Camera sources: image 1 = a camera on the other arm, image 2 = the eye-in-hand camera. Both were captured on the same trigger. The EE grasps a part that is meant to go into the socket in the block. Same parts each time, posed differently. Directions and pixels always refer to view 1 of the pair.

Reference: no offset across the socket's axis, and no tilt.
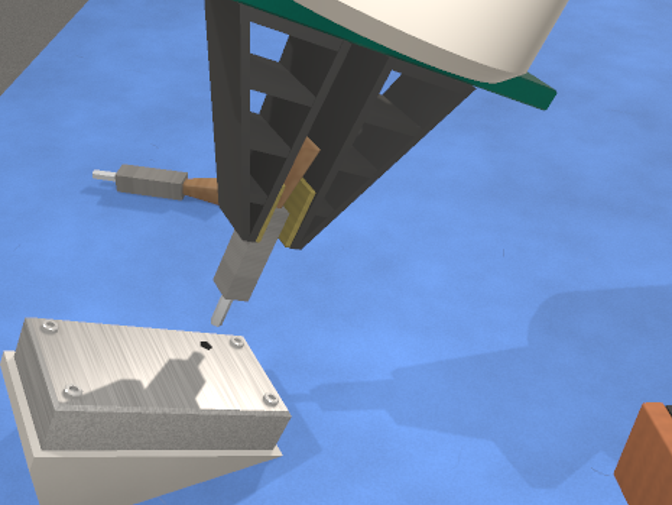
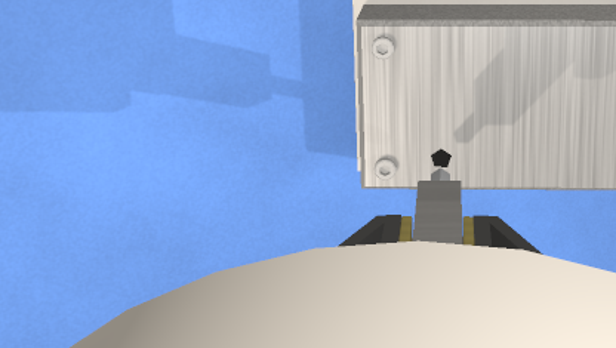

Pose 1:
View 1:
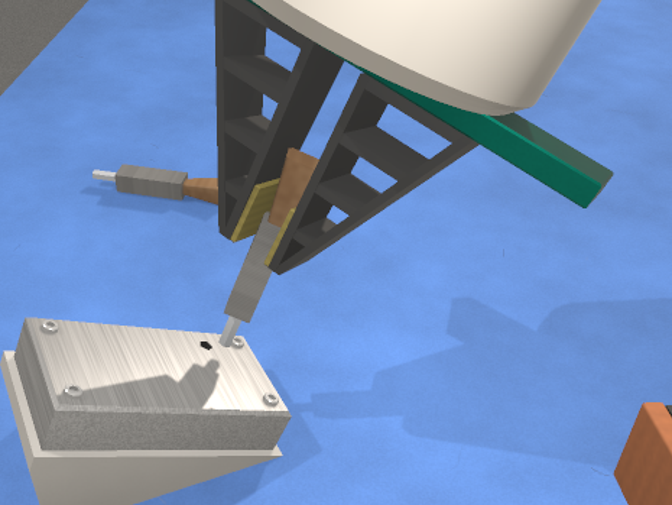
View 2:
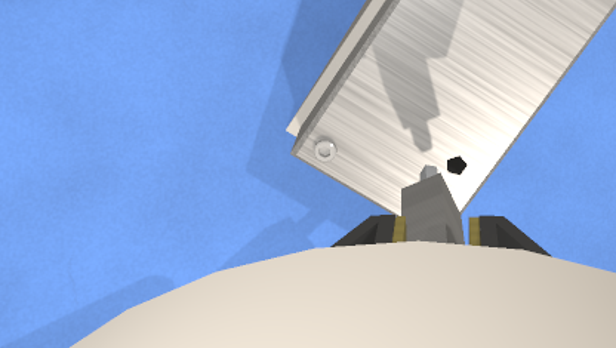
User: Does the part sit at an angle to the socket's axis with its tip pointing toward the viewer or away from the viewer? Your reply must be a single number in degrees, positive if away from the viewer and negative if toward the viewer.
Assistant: -1
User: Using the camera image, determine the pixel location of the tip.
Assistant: (224, 343)
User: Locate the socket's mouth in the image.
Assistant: (205, 345)
